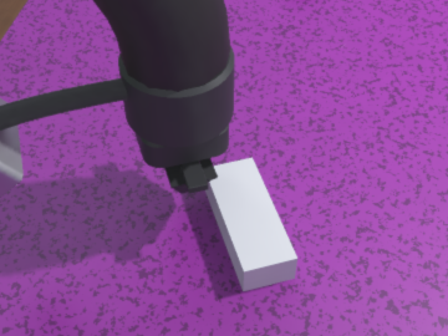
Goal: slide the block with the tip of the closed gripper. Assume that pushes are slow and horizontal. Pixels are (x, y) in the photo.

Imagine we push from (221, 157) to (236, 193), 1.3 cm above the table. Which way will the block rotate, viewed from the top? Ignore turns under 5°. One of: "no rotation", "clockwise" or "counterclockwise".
no rotation
